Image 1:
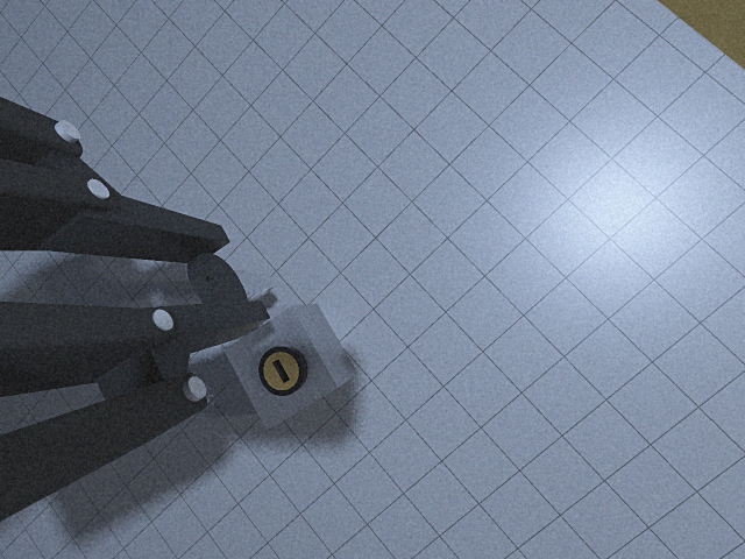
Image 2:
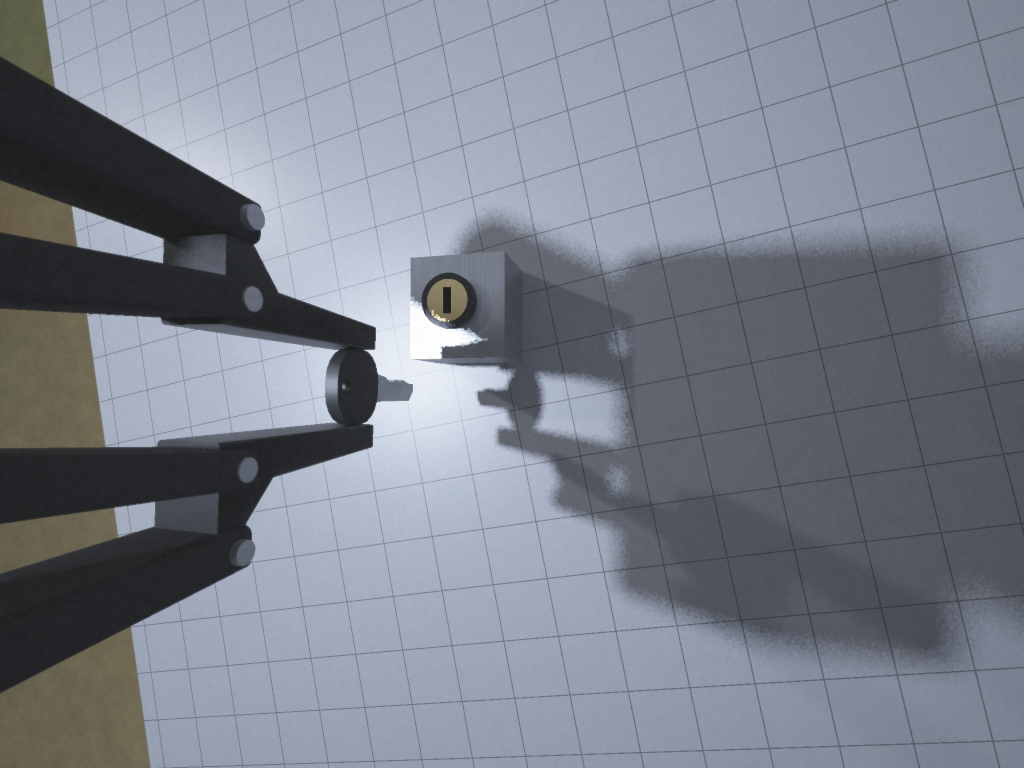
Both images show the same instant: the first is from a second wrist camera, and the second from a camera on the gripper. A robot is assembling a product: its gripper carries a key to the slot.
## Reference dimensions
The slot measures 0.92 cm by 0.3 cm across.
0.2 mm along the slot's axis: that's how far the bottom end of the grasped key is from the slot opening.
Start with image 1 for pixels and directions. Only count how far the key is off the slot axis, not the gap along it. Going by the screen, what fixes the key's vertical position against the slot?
Bring it lower
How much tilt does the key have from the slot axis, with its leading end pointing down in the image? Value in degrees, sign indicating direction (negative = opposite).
0
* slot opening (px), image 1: (281, 371)
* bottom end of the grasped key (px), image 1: (271, 285)
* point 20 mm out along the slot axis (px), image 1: (255, 381)
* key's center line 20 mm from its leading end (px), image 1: (245, 285)
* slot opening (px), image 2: (447, 300)
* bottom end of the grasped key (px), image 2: (409, 387)
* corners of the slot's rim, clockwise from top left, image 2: (443, 287), (451, 286), (451, 313), (442, 313)
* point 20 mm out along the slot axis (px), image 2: (423, 288)
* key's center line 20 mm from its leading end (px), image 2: (381, 387)
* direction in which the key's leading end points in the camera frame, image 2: [0.23, 0.02, 0.97]
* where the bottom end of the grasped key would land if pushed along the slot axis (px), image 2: (409, 387)
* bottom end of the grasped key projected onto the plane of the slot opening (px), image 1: (271, 285)
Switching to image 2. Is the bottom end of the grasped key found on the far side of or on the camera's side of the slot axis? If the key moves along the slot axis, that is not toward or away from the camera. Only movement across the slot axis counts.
far side
